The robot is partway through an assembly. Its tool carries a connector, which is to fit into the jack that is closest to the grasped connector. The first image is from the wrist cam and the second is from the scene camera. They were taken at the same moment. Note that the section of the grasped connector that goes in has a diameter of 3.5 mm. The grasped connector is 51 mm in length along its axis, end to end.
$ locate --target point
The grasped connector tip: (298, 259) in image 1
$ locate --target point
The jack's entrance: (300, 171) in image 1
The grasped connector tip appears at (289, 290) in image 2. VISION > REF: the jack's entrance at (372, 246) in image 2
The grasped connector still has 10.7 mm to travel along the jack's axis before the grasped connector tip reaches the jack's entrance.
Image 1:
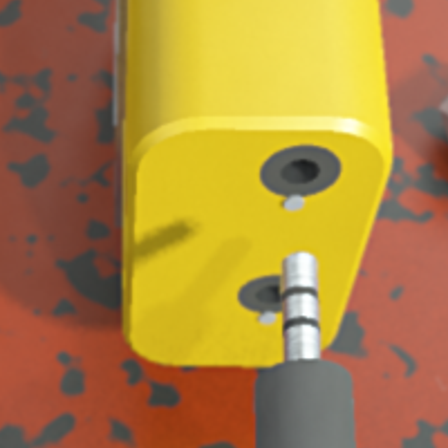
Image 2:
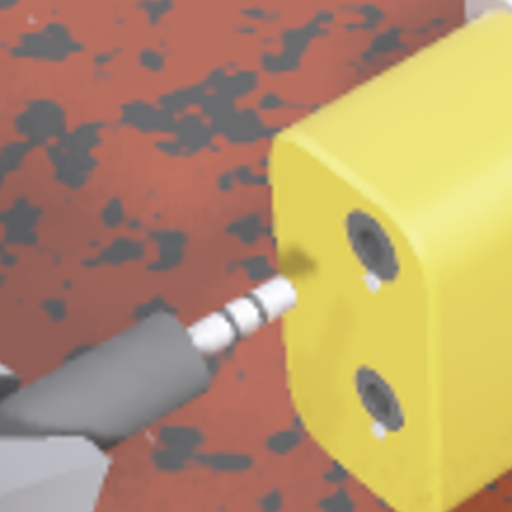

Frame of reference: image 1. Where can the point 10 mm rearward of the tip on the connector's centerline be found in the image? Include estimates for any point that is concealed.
(301, 346)

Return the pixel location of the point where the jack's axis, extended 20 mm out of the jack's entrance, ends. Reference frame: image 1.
(310, 341)

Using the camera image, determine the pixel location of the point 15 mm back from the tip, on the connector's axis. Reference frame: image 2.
(173, 357)

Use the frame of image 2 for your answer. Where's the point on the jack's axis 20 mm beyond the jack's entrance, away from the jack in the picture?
(224, 337)

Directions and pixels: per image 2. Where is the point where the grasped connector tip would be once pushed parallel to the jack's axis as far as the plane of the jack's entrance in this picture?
(367, 242)

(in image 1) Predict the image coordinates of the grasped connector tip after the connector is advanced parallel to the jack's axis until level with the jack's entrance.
(293, 170)

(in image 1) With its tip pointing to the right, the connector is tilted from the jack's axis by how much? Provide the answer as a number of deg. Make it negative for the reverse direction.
1

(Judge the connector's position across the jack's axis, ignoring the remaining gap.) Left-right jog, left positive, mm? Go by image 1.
-0.7 mm

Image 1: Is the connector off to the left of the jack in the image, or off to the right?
It's off to the left.

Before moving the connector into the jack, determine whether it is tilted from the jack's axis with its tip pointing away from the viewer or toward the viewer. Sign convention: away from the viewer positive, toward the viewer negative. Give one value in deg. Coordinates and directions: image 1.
1

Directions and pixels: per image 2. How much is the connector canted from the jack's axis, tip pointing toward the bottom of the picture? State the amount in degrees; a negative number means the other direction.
1
